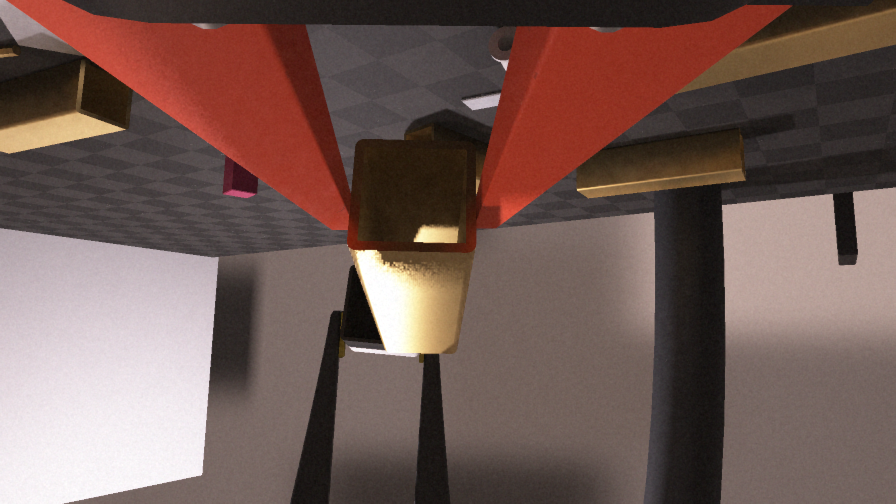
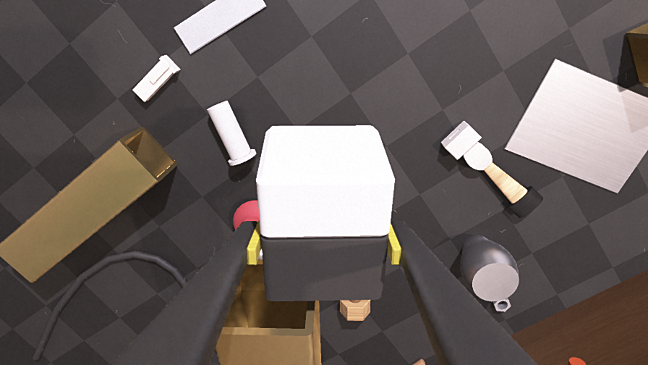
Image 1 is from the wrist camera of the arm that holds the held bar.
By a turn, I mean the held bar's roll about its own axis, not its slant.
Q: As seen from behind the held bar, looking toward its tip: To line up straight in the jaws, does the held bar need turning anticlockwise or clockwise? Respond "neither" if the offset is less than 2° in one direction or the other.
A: anticlockwise

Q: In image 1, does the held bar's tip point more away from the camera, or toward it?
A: away

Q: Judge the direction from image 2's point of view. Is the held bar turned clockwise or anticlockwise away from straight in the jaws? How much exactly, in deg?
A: anticlockwise, 2.8°

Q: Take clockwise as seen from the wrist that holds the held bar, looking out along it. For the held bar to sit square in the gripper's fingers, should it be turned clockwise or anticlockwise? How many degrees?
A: anticlockwise, 2.8°

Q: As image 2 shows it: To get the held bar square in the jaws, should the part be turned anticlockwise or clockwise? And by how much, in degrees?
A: clockwise, 2.8°
